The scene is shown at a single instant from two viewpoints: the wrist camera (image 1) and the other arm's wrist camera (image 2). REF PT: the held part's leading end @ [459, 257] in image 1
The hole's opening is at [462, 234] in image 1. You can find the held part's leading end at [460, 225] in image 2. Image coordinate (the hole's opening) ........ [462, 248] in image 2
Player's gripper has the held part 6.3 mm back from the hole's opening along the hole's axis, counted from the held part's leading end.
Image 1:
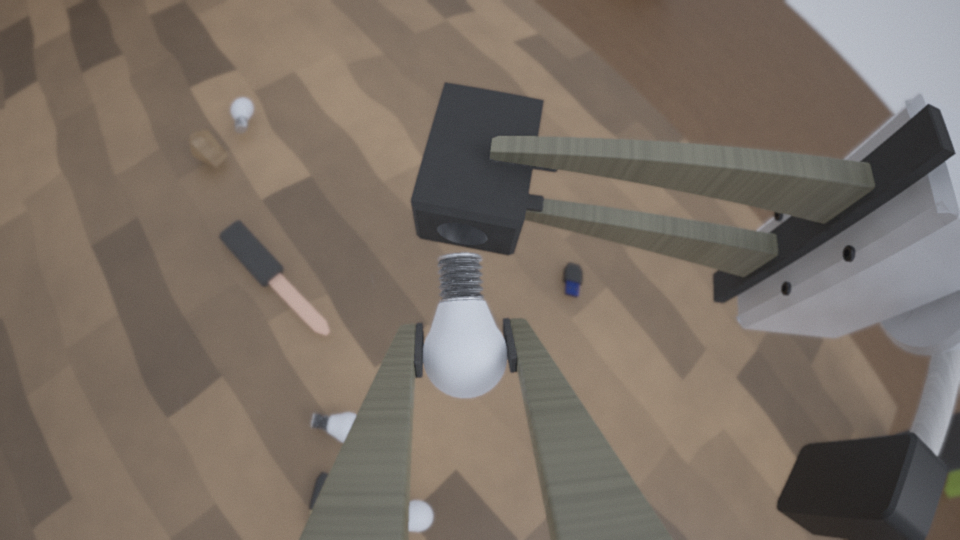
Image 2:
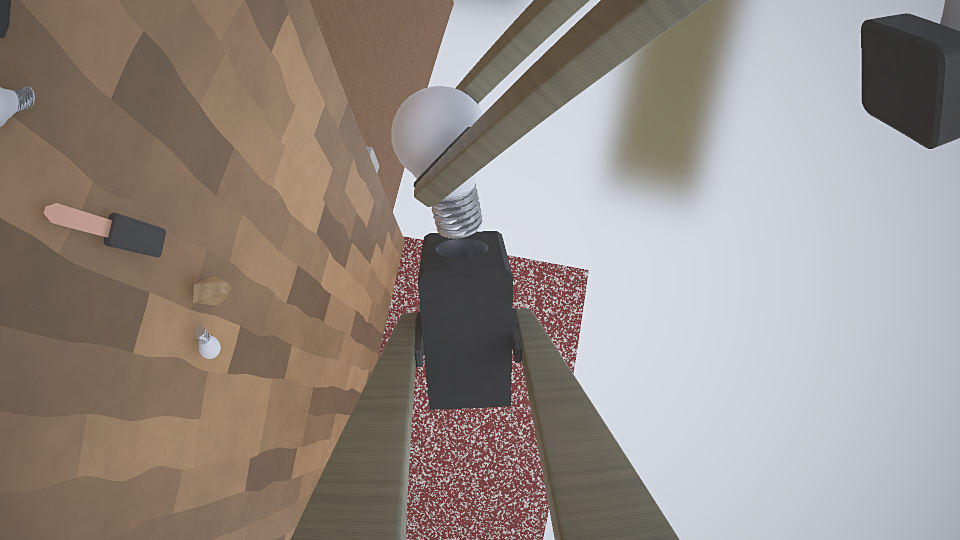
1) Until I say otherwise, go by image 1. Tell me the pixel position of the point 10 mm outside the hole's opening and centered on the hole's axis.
[454, 269]
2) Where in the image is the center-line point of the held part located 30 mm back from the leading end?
[466, 373]
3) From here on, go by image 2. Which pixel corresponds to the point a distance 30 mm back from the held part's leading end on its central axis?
[435, 115]
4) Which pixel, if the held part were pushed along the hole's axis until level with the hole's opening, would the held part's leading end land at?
[460, 249]
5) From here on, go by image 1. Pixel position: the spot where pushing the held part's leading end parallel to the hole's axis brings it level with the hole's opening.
[464, 235]
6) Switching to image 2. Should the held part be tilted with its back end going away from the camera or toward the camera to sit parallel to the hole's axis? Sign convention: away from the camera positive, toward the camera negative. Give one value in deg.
15
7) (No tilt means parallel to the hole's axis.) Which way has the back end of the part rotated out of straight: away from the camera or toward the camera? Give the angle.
Toward the camera, 15°
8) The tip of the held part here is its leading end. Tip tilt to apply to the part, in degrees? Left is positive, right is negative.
+9°
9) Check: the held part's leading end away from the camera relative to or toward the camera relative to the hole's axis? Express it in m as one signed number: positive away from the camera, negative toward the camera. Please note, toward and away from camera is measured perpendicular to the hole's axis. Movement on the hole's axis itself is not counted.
-0.0006
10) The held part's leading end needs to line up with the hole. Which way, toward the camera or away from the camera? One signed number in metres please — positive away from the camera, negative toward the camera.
0.0006
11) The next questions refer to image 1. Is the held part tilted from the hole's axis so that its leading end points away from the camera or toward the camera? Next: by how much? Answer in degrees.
toward, 8°
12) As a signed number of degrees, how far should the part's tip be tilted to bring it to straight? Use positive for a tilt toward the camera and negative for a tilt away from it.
-8°
